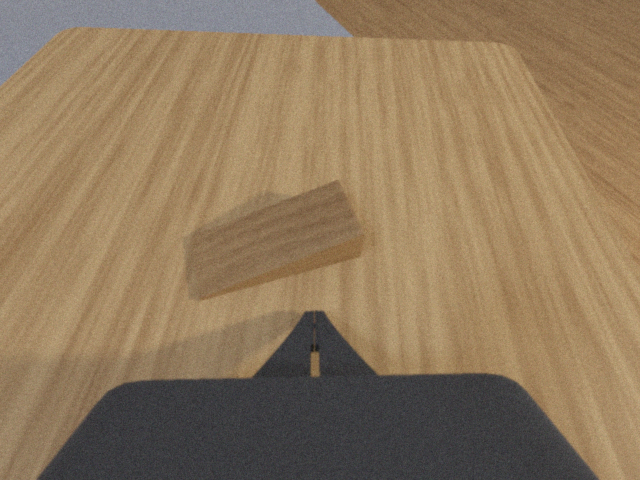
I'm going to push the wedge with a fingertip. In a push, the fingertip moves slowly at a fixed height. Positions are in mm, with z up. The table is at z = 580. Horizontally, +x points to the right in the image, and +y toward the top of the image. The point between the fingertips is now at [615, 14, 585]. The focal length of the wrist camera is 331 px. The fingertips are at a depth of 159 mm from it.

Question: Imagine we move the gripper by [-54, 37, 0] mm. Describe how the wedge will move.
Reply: It slides, and turns clockwise by about 25° (seen from above).

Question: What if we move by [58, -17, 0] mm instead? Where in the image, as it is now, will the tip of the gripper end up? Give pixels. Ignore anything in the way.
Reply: [441, 349]

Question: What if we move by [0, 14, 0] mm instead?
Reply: [314, 287]
